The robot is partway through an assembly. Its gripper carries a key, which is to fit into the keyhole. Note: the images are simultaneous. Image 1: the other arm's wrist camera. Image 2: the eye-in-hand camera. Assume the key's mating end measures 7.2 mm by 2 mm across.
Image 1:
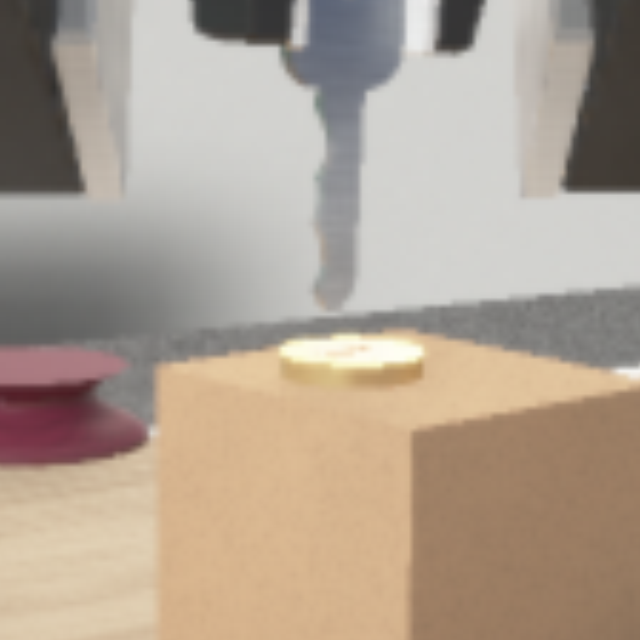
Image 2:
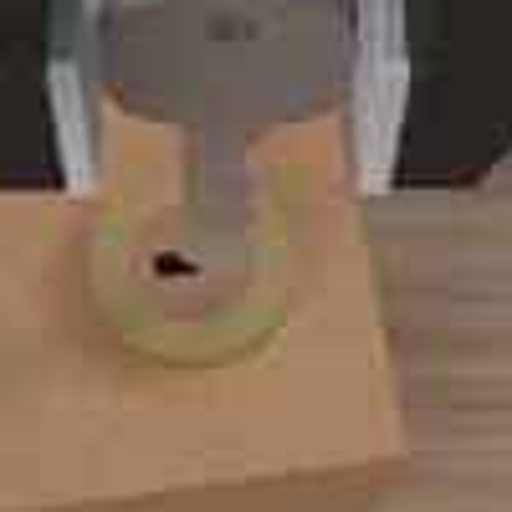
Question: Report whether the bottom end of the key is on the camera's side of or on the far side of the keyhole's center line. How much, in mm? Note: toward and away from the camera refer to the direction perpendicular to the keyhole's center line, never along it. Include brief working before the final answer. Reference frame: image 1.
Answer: Image 1: leading end at (330, 309), keyhole at (351, 351)
Image 2: leading end at (217, 262), keyhole at (191, 262)
Let g be the gap along the axis, d the offset away from image 1's camera, and s the offset to the right in image 1
s ≈ -3.2 mm
In image 1 it looks 6.1 mm out along the axis: 0.98 g + 0.19 d = 6.1
In image 2 it looks 0.2 mm out along the axis: 0.38 g - 0.82 d + 0.42 s = 0.2
Solving: g = 6.0 mm, d = 0.9 mm
So: 0.9 mm to the far side

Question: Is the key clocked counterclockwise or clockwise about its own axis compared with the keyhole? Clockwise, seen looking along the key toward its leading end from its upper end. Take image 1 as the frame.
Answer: Clockwise

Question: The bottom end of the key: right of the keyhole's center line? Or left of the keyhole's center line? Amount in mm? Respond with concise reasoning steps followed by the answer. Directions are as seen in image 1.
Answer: Leading end at (330, 309), keyhole at (351, 351)
Gap along the axis ≈ 6.1 mm
Pushed straight in, it lands at (329, 349)
Its miss has a component of 22.0 px left
Scale that way ≈ 6.78 px/mm
Offset = 22.0 / 6.78 = 3.2 mm
So: 3.2 mm left

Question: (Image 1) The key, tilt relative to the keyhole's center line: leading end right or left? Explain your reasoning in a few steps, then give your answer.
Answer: Leading end at (330, 309)
30 mm back along its center line: (339, 107)
If it were straight, that would be at (332, 107)
The difference has a component of 7.0 px right
At about 6.9 px/mm, that's 7.0 / 6.9 = 1.0 mm
Its upper end leans asin(1.0 / 30) = 2° that way, so its leading end points left
So: Left
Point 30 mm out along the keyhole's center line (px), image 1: (354, 149)
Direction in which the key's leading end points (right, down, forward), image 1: [-0.04, 0.99, 0.16]
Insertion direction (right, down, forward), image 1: [-0.01, 0.99, 0.17]
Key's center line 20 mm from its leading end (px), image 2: (221, 175)
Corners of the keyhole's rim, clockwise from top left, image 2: (153, 255), (226, 246), (230, 268), (156, 278)
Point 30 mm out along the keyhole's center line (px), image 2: (206, 131)
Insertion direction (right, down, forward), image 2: [-0.03, 0.36, 0.93]
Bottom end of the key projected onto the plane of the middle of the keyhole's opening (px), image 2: (213, 285)
